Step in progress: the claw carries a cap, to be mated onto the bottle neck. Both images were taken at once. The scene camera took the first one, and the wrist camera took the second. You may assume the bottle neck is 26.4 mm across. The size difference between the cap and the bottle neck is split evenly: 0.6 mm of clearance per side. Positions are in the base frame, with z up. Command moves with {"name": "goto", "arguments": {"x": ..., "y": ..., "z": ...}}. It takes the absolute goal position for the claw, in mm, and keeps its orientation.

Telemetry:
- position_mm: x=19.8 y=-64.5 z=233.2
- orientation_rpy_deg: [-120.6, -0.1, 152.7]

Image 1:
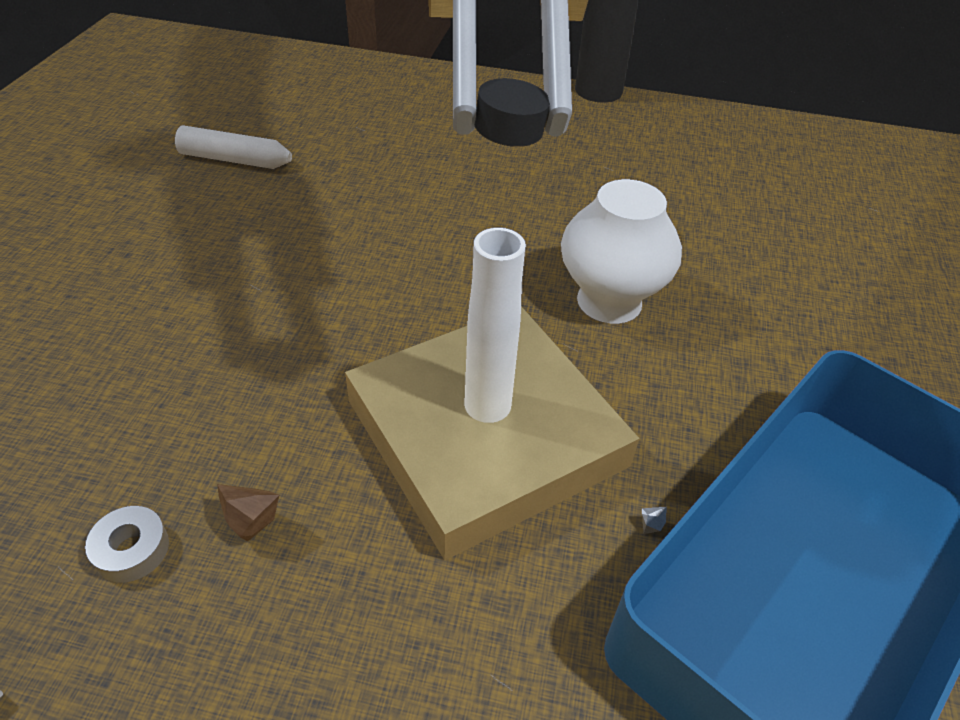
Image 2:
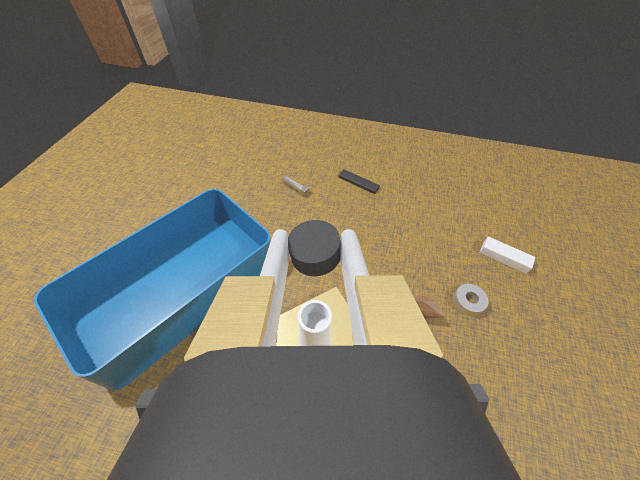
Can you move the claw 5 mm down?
{"name": "goto", "arguments": {"x": 19.8, "y": -64.5, "z": 228.2}}
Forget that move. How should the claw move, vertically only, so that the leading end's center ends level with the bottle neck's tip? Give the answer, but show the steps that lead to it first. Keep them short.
Now at x=19.8 y=-64.5 z=233.2
Move by x=0.0 y=0.0 z=-70.6
x: 19.8 + 0.0 = 19.8
y: -64.5 + 0.0 = -64.5
z: 233.2 - 70.6 = 162.6
Answer: {"name": "goto", "arguments": {"x": 19.8, "y": -64.5, "z": 162.6}}
